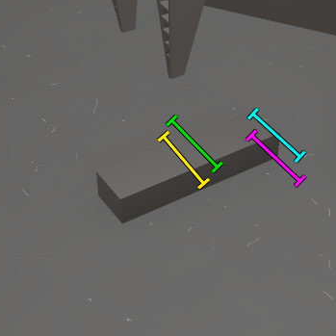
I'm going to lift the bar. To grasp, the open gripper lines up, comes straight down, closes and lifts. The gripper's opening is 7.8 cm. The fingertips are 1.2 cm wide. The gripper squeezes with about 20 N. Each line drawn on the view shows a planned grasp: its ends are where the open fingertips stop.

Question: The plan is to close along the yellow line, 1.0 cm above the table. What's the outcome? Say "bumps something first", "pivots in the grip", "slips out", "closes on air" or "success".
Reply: success
